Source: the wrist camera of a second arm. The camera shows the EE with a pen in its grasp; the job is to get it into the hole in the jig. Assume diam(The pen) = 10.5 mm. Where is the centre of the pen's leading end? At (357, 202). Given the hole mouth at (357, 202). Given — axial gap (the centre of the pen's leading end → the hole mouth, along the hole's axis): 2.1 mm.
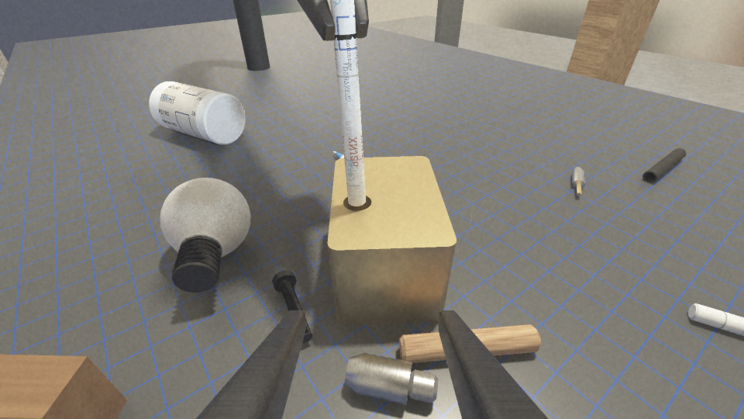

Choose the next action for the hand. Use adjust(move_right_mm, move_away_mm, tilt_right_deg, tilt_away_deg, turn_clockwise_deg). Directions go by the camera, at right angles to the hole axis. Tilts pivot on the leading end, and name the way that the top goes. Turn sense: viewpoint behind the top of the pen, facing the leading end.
adjust(0.1, 3.5, 1, -5, 0)
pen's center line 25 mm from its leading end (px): (354, 164)
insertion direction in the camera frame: [0.01, 0.80, 0.60]
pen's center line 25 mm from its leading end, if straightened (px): (355, 165)
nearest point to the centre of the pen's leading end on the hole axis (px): (357, 199)
